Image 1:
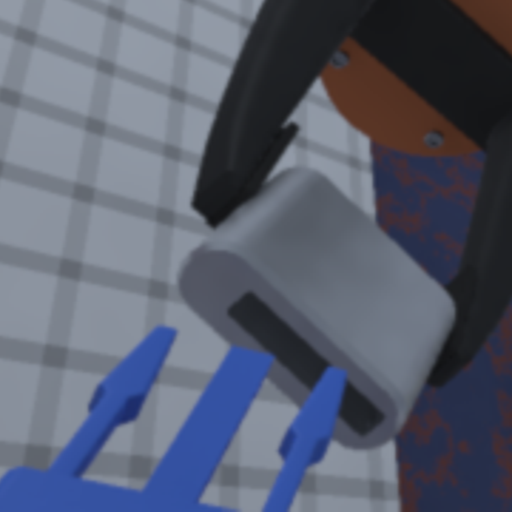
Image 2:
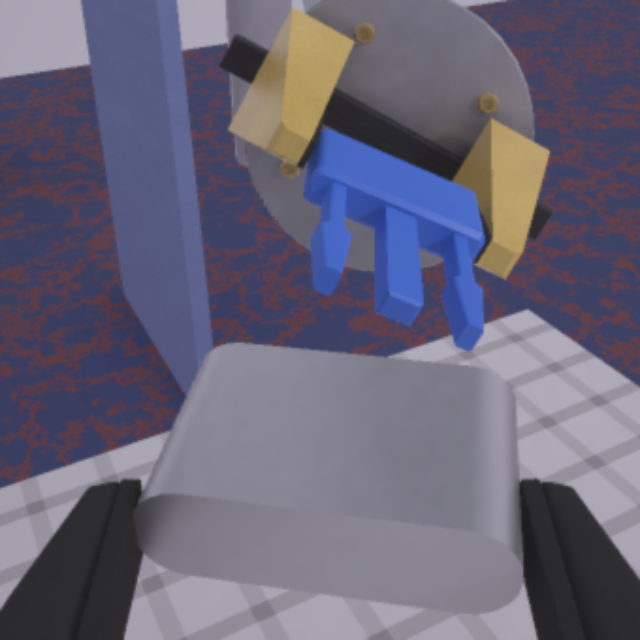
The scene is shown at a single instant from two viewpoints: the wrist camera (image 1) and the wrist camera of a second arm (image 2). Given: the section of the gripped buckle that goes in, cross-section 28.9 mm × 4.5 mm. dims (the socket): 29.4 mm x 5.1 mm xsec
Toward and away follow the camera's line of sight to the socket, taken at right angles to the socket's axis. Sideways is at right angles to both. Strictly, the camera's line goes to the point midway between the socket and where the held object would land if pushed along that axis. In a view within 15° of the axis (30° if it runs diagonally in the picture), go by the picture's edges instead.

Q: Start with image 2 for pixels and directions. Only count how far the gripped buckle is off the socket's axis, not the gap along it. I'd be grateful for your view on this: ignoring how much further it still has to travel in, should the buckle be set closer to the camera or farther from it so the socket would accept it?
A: farther
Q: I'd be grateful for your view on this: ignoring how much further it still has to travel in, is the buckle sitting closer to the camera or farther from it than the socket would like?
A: closer
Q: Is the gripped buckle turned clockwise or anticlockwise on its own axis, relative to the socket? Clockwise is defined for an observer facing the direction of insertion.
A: Anticlockwise
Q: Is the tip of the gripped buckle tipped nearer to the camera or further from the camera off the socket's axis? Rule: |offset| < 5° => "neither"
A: neither
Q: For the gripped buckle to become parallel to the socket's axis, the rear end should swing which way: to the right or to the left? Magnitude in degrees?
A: Right, 7°
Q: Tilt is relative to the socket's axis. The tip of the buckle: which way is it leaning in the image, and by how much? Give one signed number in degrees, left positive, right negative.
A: -7°
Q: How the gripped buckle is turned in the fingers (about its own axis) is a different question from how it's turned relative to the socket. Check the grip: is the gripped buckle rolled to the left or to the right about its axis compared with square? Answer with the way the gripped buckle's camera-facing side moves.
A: Left
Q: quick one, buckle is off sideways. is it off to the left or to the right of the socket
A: to the right
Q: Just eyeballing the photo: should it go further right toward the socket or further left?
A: It should go further left.
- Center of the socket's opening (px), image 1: (307, 365)
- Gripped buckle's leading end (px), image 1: (249, 362)
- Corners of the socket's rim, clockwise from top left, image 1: (224, 311), (249, 289), (387, 417), (362, 439)
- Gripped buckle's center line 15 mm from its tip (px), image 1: (201, 443)
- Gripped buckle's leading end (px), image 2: (399, 310)
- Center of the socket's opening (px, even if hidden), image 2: (331, 383)
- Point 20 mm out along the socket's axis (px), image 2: (351, 301)
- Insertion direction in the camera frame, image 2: [-0.16, 0.44, -0.88]
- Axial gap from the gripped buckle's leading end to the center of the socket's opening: 12.7 mm
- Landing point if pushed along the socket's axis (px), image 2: (390, 364)
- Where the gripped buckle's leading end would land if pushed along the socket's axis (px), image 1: (290, 310)
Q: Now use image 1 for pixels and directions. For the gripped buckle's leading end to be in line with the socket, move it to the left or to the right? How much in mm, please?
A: Right, 7.0 mm
